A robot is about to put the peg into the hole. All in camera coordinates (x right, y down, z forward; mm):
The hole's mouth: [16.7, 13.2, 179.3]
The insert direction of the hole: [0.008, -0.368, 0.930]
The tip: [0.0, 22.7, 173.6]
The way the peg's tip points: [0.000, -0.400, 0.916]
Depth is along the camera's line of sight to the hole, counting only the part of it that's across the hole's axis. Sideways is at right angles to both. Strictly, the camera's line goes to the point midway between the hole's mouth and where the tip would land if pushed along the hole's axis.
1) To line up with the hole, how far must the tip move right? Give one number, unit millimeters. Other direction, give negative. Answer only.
+17.1
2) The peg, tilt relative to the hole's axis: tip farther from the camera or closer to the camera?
closer
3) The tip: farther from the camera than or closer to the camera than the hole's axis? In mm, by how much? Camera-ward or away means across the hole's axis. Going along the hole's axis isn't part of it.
farther, 5.3 mm
